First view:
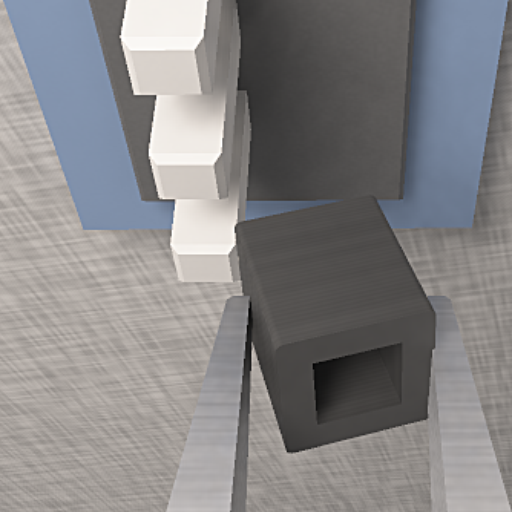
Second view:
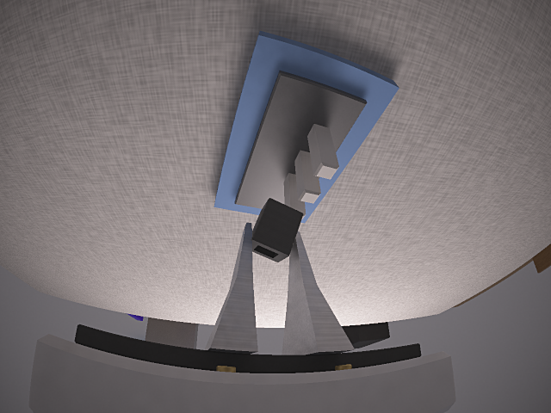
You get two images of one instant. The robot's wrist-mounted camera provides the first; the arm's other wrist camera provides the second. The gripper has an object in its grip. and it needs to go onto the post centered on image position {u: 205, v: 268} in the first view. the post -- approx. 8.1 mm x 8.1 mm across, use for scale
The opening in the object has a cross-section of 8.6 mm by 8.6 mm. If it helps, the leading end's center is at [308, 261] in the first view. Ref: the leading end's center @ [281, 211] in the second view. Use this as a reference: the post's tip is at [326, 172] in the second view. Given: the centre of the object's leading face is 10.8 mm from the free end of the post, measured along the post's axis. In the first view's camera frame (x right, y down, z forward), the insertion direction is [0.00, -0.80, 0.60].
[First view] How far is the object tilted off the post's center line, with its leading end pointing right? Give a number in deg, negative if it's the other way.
-15

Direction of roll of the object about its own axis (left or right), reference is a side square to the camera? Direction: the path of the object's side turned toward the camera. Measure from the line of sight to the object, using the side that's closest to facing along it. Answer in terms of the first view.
right

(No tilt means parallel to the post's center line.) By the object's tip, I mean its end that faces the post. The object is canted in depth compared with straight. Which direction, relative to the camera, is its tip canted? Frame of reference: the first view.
Away from the camera

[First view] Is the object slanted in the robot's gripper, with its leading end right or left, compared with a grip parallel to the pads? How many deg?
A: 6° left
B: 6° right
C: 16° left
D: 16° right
C

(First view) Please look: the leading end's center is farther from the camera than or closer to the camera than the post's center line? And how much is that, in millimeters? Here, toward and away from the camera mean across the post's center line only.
19 mm closer

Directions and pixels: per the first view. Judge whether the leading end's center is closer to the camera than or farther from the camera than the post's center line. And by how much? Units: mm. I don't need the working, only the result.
19 mm closer
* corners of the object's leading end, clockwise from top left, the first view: [233, 221], [374, 192], [376, 297], [246, 326]
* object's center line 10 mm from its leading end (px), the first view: [334, 324]
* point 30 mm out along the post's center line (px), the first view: [185, 494]
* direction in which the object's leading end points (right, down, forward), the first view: [-0.28, -0.60, 0.75]
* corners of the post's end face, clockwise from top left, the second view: [322, 165], [336, 169], [329, 179], [316, 175]
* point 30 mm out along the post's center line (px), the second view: [337, 236]
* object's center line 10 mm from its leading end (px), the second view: [273, 233]
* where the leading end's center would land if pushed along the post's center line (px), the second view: [280, 191]
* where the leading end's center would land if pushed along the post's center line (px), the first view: [310, 183]
